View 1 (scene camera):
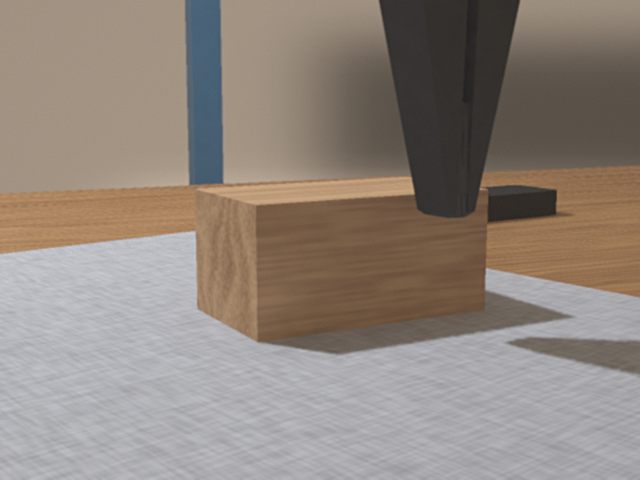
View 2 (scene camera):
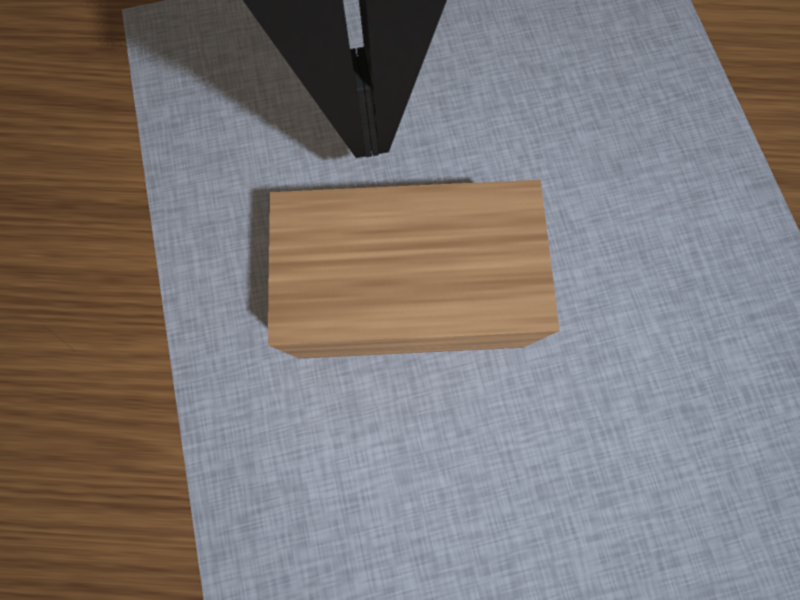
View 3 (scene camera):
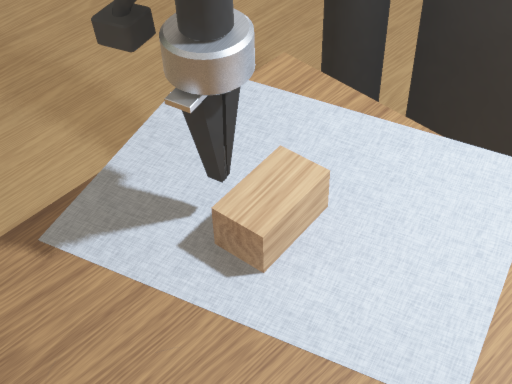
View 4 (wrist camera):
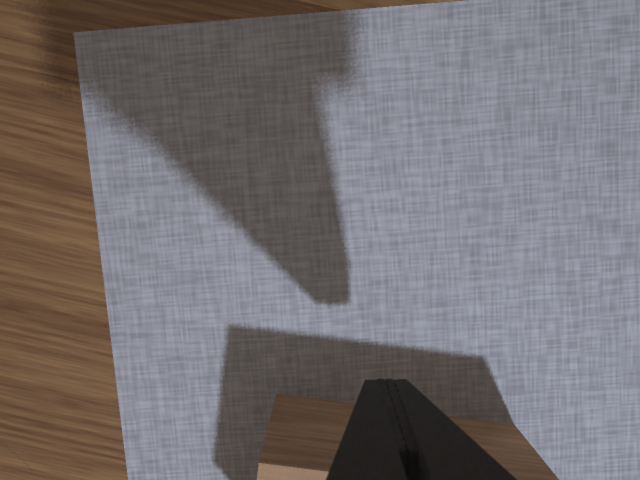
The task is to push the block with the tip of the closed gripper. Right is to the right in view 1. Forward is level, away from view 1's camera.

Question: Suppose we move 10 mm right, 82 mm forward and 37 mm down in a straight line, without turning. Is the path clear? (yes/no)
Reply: no
